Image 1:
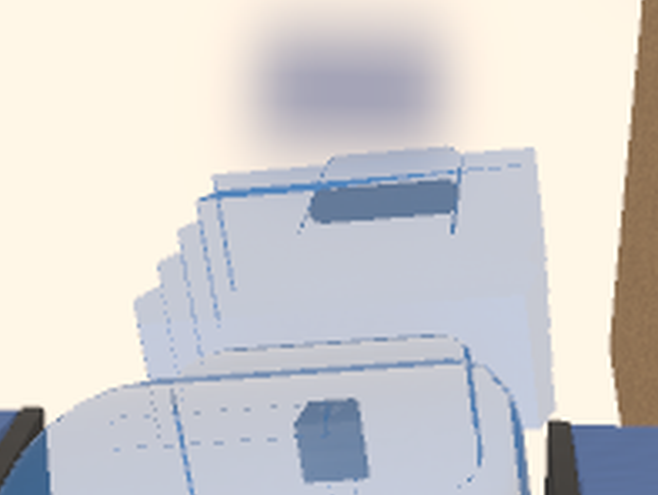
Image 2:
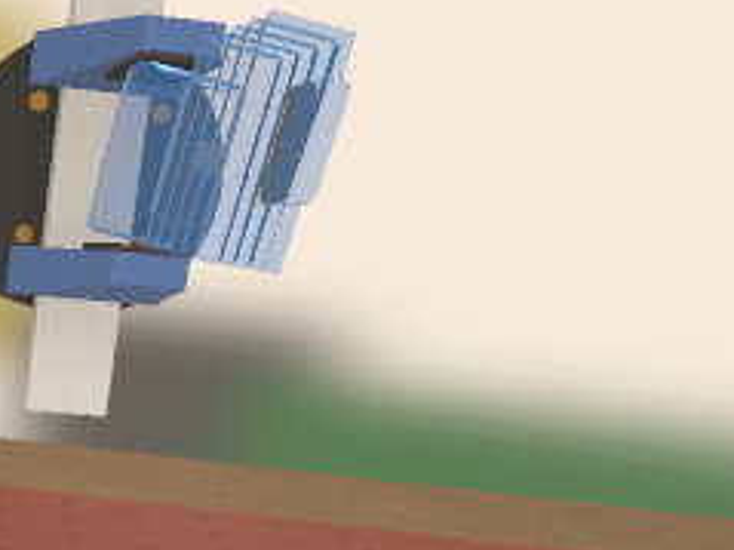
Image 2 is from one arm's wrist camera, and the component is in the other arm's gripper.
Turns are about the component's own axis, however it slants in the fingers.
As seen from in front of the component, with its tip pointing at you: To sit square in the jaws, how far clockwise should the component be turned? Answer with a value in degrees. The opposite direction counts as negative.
-8
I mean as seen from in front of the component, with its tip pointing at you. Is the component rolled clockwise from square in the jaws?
yes
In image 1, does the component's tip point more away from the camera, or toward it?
away
